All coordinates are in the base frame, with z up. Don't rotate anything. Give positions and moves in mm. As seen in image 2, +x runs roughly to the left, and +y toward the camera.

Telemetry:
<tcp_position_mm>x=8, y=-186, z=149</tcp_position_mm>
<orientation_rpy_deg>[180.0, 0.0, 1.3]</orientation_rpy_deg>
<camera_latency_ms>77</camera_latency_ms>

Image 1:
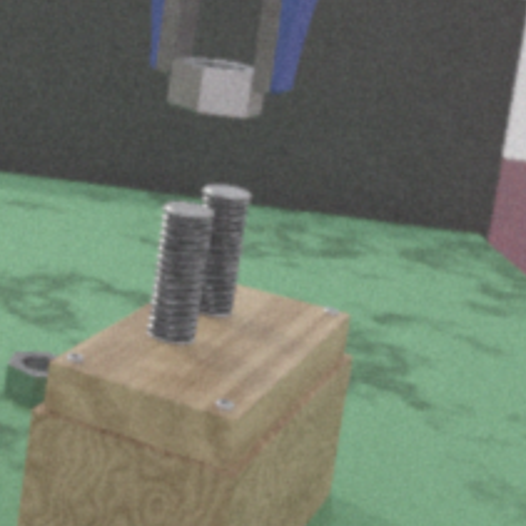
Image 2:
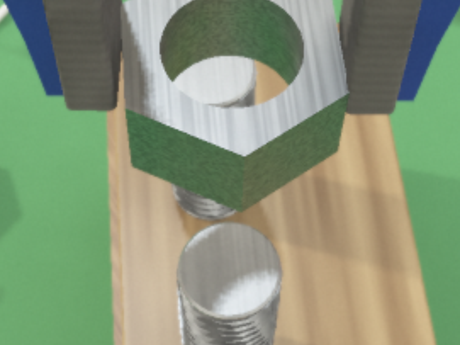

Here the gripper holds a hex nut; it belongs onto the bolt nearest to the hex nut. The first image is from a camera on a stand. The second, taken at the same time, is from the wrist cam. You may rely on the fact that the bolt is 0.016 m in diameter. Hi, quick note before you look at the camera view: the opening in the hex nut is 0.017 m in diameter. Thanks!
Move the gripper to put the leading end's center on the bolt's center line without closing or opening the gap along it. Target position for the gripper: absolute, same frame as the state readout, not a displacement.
x=8, y=-178, z=149
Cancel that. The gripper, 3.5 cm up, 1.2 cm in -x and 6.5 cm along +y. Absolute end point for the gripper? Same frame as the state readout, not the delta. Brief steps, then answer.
Now at x=8, y=-186, z=149
Move by x=-12, y=65, z=35
x: 8 - 12 = -4
y: -186 + 65 = -121
z: 149 + 35 = 184
So: x=-4, y=-121, z=184
